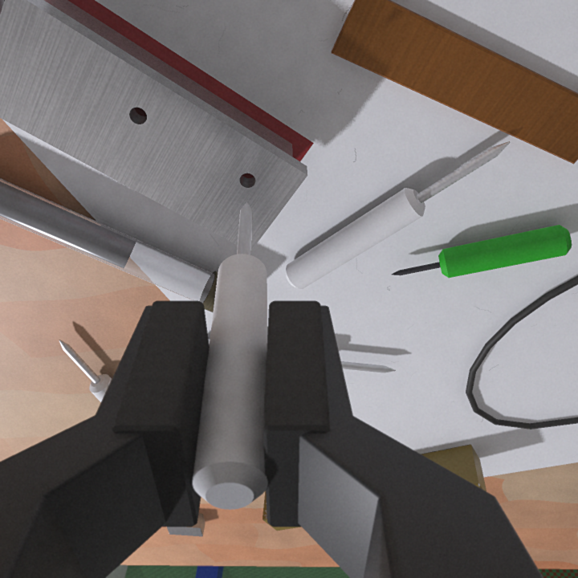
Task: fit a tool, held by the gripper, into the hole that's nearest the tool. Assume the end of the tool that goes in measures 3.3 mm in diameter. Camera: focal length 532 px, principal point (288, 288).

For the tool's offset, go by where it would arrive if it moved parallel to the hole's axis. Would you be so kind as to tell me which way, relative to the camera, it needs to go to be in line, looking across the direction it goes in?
Toward the camera
